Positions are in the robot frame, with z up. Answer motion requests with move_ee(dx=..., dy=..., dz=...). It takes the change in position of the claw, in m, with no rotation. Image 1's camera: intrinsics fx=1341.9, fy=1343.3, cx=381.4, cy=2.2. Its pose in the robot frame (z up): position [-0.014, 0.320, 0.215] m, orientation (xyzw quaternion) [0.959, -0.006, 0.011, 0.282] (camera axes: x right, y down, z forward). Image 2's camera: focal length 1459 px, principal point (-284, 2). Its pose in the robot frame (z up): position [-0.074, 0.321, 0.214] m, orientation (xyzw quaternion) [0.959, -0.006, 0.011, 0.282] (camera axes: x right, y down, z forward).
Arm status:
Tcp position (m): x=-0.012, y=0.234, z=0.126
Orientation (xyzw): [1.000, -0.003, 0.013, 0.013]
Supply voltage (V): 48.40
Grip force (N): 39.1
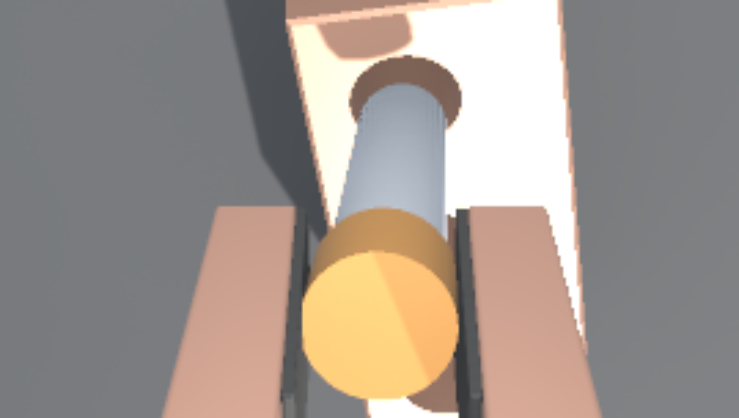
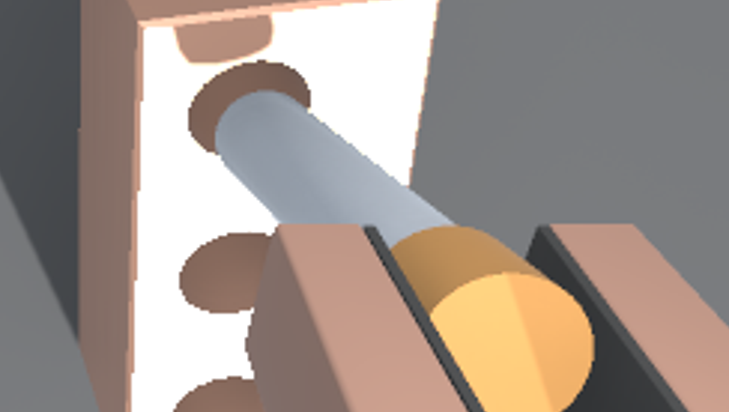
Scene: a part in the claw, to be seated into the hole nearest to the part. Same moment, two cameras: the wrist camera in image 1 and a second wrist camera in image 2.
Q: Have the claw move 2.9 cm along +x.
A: move_ee(dx=0.029, dy=0.000, dz=0.000)
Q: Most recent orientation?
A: [1.000, -0.003, 0.013, 0.013]
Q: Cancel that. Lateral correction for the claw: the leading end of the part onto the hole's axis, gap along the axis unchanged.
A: move_ee(dx=0.001, dy=-0.001, dz=0.000)
